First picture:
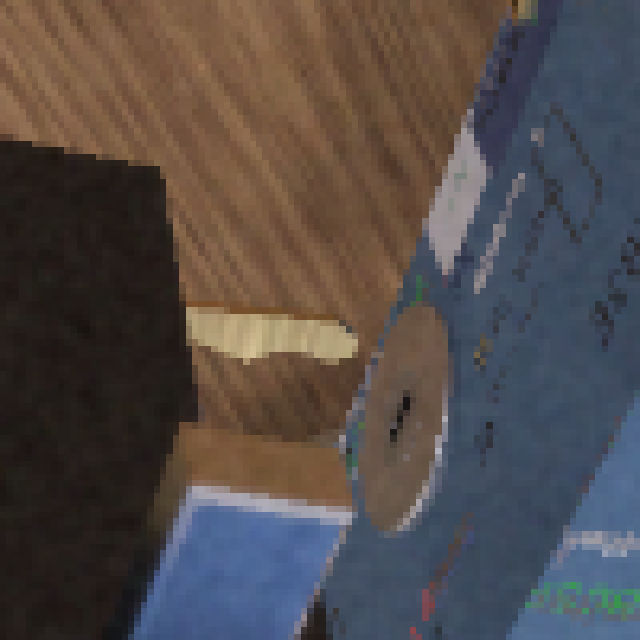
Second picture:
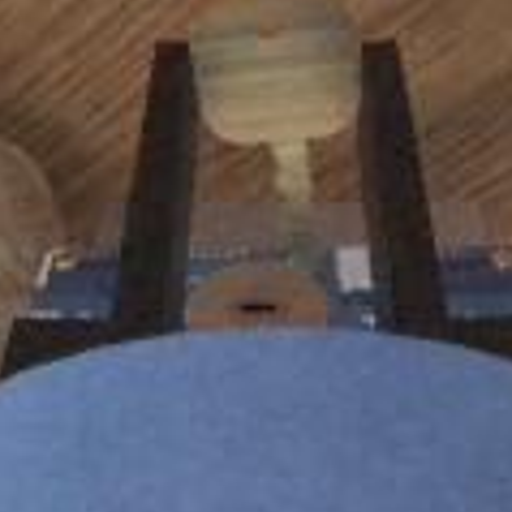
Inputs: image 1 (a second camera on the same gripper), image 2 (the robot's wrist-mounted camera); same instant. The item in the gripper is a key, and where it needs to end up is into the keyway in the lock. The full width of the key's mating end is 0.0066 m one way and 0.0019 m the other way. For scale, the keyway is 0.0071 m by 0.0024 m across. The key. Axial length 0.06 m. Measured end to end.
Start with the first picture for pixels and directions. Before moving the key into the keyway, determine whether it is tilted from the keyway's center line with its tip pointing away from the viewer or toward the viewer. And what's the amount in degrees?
toward, 3.8°
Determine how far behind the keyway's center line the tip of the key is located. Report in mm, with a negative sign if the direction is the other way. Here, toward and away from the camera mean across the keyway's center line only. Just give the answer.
-5.1
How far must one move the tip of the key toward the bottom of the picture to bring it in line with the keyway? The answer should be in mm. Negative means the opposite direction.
7.7
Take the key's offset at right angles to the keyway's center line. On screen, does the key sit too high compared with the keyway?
Yes
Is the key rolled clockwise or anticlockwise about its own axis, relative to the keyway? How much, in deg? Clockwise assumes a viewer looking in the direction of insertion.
Unclear from this view: somewhere between 24.0° clockwise and 14.0° anticlockwise. A closer look or another angle would help.
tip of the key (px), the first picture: (355, 344)
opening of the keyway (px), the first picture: (400, 417)
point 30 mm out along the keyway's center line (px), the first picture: (164, 379)
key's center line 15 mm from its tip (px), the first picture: (231, 332)
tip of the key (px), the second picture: (304, 273)
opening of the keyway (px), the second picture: (258, 307)
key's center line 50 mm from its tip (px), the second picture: (273, 47)
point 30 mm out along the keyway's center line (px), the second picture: (252, 188)
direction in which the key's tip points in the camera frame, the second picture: [0.13, 0.86, 0.50]
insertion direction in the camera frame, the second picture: [0.04, 0.85, 0.52]
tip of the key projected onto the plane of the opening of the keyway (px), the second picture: (305, 306)
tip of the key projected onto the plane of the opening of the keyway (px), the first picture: (425, 356)
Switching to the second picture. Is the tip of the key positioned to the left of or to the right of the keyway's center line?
right
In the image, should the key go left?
Yes
